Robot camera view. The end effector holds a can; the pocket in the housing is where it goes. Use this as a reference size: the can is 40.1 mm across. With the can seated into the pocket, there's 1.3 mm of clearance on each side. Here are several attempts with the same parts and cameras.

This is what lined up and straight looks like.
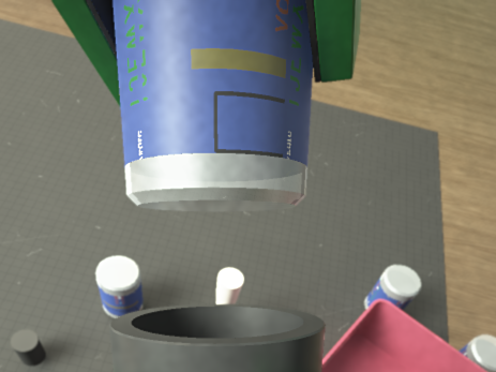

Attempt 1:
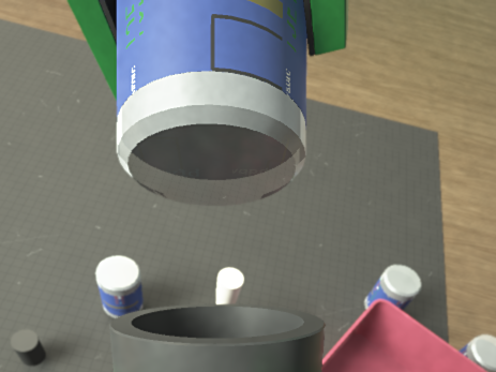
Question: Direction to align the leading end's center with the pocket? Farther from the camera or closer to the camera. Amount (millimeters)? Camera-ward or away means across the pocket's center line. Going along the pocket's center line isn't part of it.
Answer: 3.2 mm farther

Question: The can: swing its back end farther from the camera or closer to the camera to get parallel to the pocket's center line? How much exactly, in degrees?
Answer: 17.7° closer

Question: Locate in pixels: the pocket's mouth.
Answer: (217, 319)

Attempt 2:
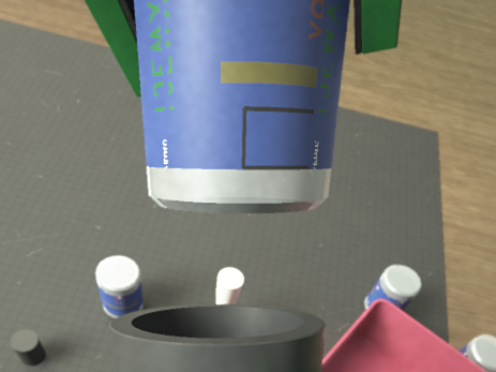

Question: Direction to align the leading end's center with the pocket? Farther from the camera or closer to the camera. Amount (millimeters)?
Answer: 0.1 mm farther

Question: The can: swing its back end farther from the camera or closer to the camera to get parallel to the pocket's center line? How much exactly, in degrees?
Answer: 9.5° farther

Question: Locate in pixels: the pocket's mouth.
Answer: (217, 319)

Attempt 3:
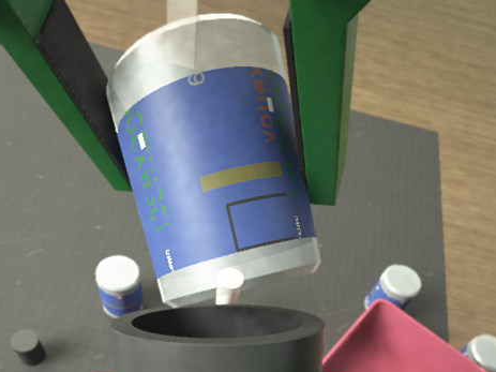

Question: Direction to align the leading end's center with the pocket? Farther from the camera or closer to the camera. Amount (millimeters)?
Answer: 3.1 mm closer

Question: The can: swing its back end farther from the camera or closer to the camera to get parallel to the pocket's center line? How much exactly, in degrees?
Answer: 6.9° closer

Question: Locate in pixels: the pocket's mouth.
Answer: (217, 319)

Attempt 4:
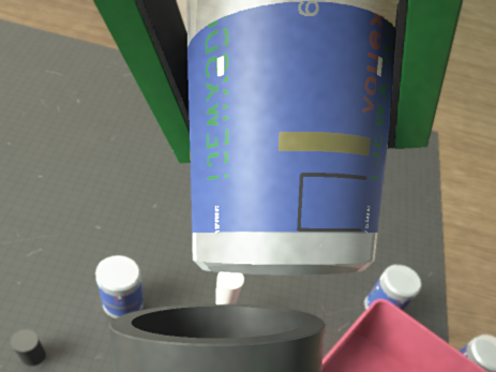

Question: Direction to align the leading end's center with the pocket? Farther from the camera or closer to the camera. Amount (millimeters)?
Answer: 4.9 mm farther

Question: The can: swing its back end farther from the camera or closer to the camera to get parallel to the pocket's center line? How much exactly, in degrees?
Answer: 0.0°

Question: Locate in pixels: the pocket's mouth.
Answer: (217, 319)

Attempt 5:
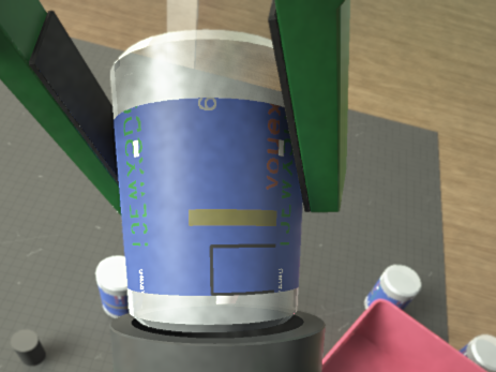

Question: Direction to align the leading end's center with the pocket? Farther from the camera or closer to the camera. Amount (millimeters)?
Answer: 2.5 mm farther

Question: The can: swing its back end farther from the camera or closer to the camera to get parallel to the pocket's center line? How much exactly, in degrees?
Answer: 0.1° closer

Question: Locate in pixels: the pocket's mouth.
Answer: (217, 319)

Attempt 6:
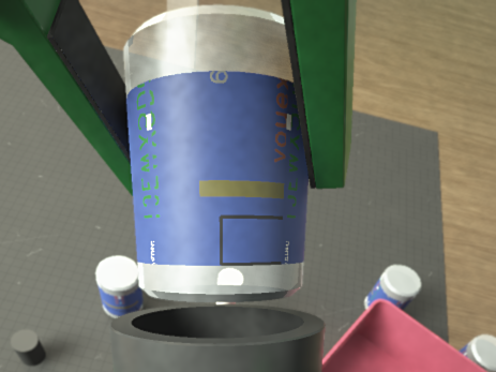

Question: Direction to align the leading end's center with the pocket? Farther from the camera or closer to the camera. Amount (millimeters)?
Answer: 2.4 mm closer

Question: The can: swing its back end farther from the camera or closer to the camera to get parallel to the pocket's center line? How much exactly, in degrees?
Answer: 0.0°

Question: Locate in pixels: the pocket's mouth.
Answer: (217, 319)

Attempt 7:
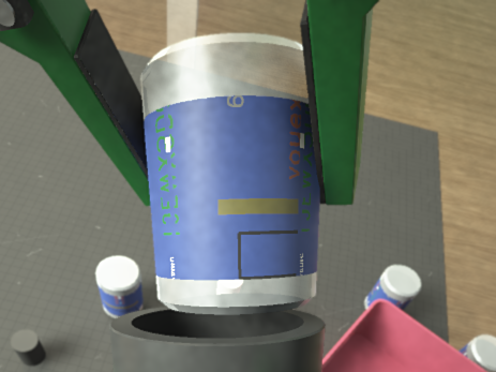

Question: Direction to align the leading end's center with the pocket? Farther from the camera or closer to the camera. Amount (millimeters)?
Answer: 5.2 mm closer

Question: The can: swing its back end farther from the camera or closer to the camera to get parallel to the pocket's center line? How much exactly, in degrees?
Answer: 0.3° farther

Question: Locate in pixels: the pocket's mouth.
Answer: (217, 319)
